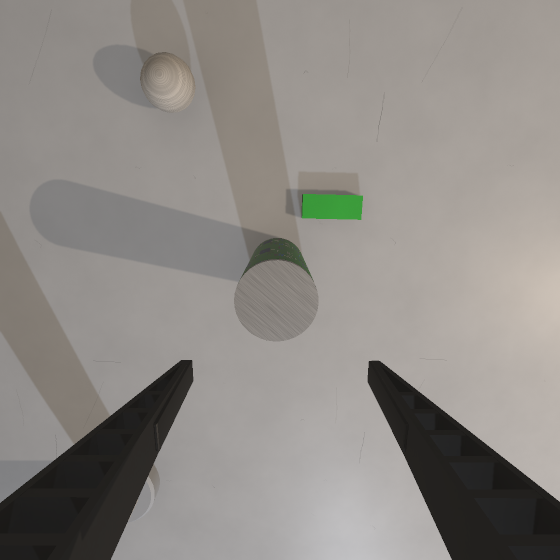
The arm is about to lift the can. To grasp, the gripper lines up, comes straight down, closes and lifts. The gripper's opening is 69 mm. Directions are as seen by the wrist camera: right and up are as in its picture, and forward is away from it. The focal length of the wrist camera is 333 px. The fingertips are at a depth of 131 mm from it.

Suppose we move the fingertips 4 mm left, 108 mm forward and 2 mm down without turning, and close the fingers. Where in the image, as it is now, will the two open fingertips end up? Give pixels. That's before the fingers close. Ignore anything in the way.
(226, 332) and (322, 332)

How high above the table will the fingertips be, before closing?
109 mm

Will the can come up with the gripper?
No
